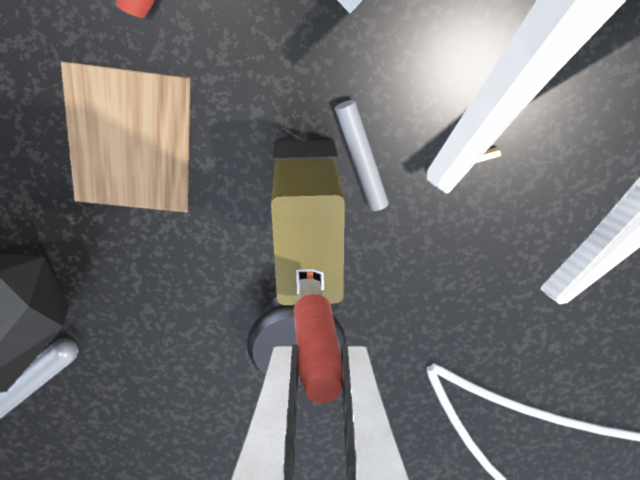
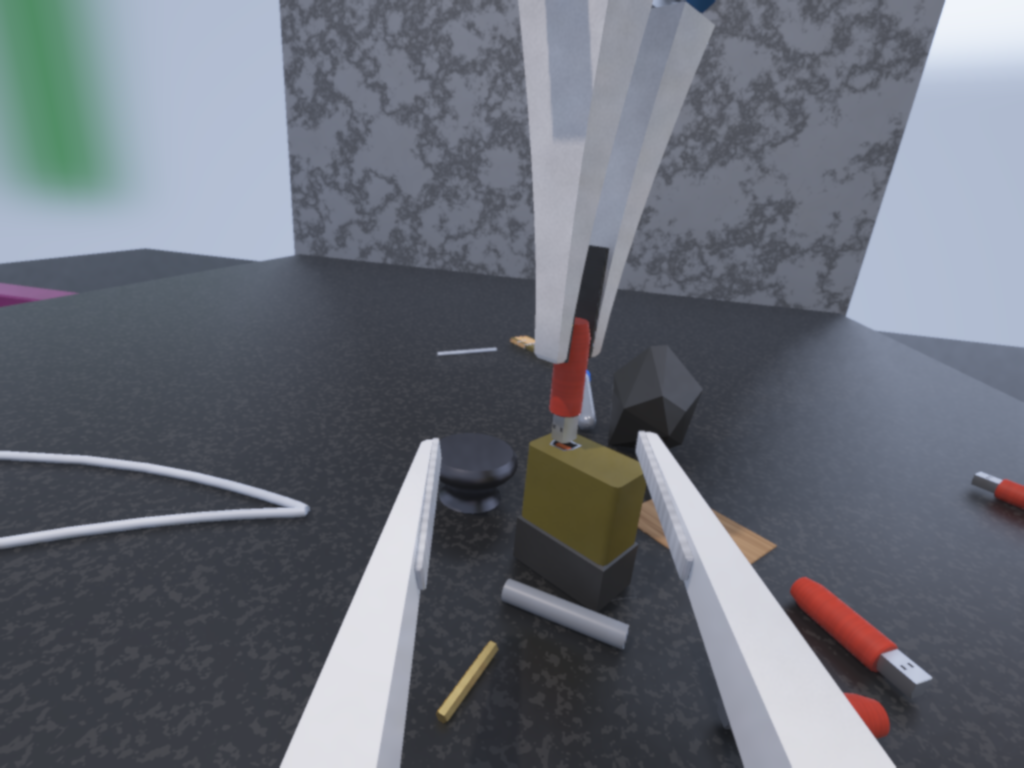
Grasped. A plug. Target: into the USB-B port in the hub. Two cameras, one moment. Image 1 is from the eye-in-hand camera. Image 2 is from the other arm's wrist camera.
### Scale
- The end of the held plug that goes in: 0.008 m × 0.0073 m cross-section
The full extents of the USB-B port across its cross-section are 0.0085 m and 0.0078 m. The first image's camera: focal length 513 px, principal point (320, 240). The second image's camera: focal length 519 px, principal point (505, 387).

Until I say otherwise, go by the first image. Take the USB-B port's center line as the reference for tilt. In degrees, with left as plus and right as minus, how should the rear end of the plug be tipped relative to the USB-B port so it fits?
+3°
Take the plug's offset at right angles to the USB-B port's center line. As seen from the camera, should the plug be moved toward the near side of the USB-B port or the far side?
near
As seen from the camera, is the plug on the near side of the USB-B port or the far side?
far
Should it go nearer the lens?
Yes
